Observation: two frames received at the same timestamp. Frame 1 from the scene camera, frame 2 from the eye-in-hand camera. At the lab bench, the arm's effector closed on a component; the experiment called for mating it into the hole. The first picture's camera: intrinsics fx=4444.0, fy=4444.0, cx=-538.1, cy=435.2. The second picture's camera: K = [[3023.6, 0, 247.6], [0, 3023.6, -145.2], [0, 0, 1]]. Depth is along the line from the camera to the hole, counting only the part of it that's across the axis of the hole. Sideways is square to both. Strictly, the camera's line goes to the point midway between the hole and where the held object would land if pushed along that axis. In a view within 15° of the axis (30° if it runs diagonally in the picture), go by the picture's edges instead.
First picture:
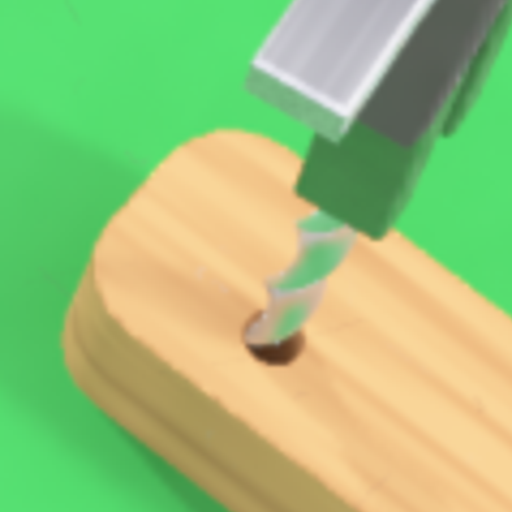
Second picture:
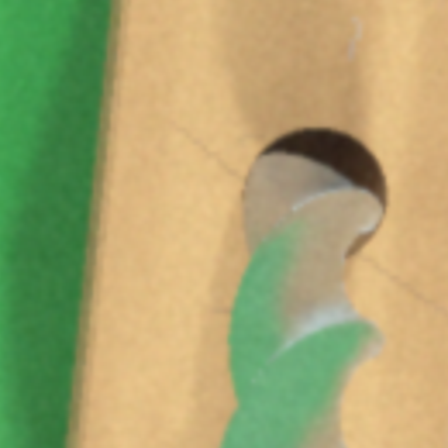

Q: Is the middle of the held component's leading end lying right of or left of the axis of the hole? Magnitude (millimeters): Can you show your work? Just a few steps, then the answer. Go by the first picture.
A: Leading end at (270, 329), hole at (273, 337)
Gap along the axis ≈ 1.9 mm
Pushed straight in, it lands at (267, 335)
Its miss has a component of 6.5 px left
Scale that way ≈ 8.33 px/mm
Offset = 6.5 / 8.33 = 0.8 mm
=> Left, 0.8 mm
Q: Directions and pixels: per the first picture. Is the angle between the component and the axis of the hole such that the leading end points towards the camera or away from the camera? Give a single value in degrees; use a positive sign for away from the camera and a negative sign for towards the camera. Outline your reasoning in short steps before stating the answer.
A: If it were straight, the component would be seen about 28° from end-on
It's seen about 23° from end-on
Its back end leans 28 - 23 = 5° towards the camera, so its leading end points away from the camera
=> 5
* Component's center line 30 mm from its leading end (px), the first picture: (321, 237)
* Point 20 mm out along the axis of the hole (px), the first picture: (311, 266)
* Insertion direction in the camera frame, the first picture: [-0.05, 0.39, 0.92]
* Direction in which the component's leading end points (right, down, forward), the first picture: [-0.02, 0.33, 0.95]
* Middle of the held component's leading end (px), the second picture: (313, 193)
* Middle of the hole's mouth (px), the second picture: (315, 196)
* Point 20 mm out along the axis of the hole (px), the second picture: (344, 326)
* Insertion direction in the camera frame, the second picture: [-0.04, -0.19, 0.98]
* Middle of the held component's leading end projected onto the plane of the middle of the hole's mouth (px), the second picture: (311, 183)
